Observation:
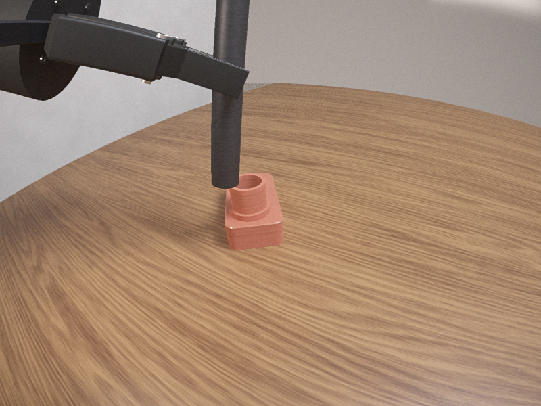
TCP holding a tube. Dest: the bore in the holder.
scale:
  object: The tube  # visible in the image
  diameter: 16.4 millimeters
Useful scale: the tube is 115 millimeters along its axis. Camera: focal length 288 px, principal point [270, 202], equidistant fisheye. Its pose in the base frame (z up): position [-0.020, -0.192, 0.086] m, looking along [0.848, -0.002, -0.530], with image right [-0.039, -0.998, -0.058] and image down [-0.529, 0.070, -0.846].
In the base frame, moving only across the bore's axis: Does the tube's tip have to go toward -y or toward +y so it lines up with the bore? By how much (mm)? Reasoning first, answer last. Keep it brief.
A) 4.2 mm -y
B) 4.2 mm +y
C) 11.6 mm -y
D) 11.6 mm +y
Move to the right ≈ 13.3 mm, along [0.12, -0.99, 0.00]
Move further from the camera ≈ 13.3 mm, along [0.99, 0.12, 0.00]
y: 13.3 × -0.99 + 13.3 × 0.12 = -11.6 mm
Final answer: C

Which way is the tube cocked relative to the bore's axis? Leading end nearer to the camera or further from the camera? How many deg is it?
0°

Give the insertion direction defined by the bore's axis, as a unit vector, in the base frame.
[0.00, 0.00, -1.00]

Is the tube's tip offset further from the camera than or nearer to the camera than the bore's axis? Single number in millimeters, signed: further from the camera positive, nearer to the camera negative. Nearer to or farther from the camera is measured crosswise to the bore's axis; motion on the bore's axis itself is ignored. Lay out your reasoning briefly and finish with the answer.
Leading end at [225, 182], bore at [246, 181]
Gap along the axis ≈ 8.3 mm
Pushed straight in, it lands at [227, 194]
Its miss has a component of 10.2 px nearer to the camera
Scale that way ≈ 0.77 px/mm
Offset = 10.2 / 0.77 = 13.2 mm
Final answer: -13.2

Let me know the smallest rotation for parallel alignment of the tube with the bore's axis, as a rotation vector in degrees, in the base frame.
[-8, -1, 0]

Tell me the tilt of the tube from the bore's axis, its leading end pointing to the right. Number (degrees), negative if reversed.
-8

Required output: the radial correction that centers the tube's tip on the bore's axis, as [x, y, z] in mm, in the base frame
[14.8, -11.5, 0.0]

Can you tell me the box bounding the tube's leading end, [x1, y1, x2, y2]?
[211, 176, 239, 188]

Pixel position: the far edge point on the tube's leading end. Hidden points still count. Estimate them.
[224, 176]

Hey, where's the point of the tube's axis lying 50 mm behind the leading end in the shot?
[227, 96]

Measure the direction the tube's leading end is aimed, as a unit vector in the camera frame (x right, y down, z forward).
[-0.08, 0.86, 0.50]

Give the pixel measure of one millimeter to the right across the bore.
1.6

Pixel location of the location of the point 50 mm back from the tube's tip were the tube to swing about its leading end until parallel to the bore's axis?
[213, 97]
